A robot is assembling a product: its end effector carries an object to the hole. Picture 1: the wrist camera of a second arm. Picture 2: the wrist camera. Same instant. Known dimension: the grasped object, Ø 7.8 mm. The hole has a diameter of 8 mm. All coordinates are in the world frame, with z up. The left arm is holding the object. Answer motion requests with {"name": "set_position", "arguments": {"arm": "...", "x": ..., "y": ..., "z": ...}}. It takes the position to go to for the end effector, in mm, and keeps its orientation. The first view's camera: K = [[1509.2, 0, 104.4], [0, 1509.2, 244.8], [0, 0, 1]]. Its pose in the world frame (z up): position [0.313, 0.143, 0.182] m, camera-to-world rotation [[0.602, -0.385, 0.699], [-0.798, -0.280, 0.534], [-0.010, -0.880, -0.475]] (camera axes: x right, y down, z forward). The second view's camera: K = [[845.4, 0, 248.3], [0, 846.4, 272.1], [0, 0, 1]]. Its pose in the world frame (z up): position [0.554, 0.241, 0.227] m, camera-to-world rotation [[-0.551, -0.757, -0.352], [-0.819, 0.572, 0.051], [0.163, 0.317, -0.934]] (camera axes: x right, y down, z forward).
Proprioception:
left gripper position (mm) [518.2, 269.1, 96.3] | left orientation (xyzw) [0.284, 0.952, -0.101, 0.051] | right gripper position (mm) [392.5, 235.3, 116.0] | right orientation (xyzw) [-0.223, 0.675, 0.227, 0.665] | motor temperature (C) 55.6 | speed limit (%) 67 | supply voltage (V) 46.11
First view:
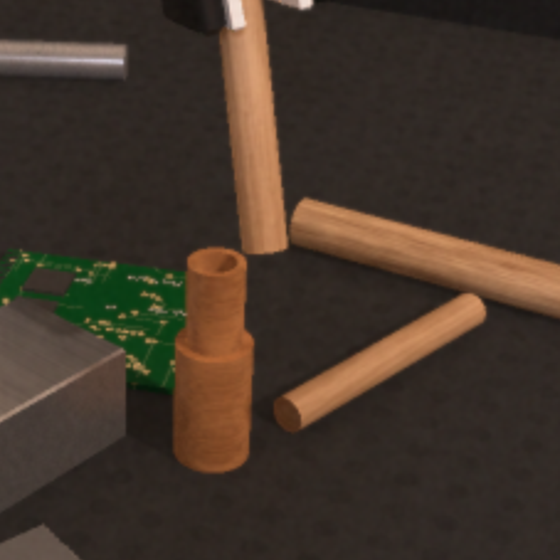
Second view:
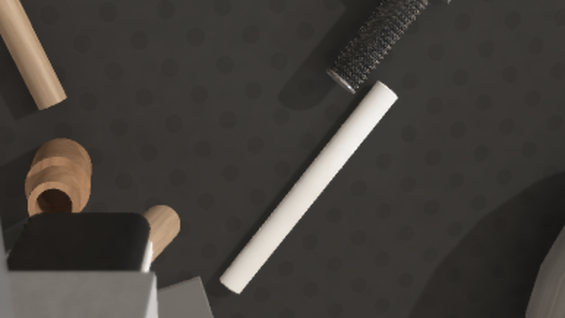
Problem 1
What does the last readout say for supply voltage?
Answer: 46.11 V

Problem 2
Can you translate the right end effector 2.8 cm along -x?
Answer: {"name": "set_position", "arguments": {"arm": "right", "x": 364.5, "y": 235.3, "z": 116.0}}

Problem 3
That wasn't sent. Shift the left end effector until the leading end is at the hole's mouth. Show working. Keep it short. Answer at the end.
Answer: Now at [518.2, 269.1, 96.3]
Move by [13.3, 18.2, -14.4]
x: 518.2 + 13.3 = 531.5
y: 269.1 + 18.2 = 287.3
z: 96.3 - 14.4 = 81.9
Answer: {"name": "set_position", "arguments": {"arm": "left", "x": 531.5, "y": 287.3, "z": 81.9}}
